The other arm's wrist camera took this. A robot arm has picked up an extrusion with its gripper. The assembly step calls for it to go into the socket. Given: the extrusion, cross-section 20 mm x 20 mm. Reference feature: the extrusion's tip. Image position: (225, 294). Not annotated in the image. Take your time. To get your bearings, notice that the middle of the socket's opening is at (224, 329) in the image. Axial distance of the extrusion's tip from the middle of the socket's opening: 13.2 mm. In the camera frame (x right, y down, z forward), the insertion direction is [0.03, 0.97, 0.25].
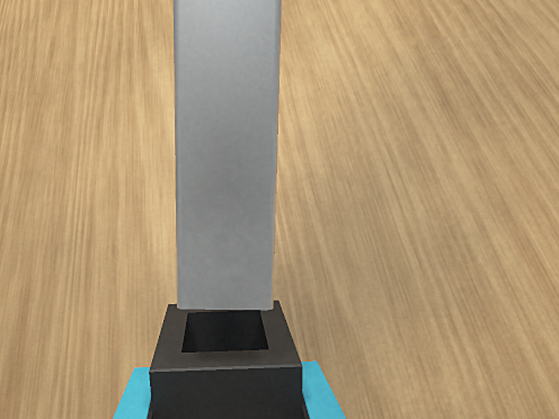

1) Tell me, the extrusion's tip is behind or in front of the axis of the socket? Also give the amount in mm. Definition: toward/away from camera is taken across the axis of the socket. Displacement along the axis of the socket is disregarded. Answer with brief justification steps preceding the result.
Tip at (225, 294), socket at (224, 329)
Gap along the axis ≈ 13.2 mm
Pushed straight in, it lands at (226, 345)
Its miss has a component of 16.4 px toward the viewer
Scale that way ≈ 2.09 px/mm
Offset = 16.4 / 2.09 = 7.8 mm
Final answer: 7.8 mm in front
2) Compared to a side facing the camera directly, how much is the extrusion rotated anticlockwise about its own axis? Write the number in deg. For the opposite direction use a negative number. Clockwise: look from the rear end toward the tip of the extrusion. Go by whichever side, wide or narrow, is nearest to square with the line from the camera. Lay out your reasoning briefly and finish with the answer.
Across its tip, its midline runs from (181, 293) to (268, 294)
Square to the camera, that would run from (181, 293) to (268, 294)
So it's rolled about 0°
Final answer: 0
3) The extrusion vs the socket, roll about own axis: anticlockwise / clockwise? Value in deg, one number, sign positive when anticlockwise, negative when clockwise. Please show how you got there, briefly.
Across its tip, its midline runs from (181, 293) to (268, 294)
Matched to the socket, that would run from (181, 294) to (268, 294)
So it's rolled about 1° clockwise
Final answer: -1
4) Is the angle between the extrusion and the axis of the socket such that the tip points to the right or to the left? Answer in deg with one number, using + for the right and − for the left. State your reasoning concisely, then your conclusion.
Tip at (225, 294)
50 mm back along its center line: (226, 64)
If it were straight, that would be at (217, 58)
The difference has a component of 10.0 px to the right
At about 4.93 px/mm, that's 10.0 / 4.93 = 2.0 mm
Its rear end leans asin(2.0 / 50) = 2° that way, so its tip points to the left
Final answer: -2
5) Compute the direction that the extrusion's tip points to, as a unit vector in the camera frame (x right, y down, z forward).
[-0.01, 0.99, 0.15]
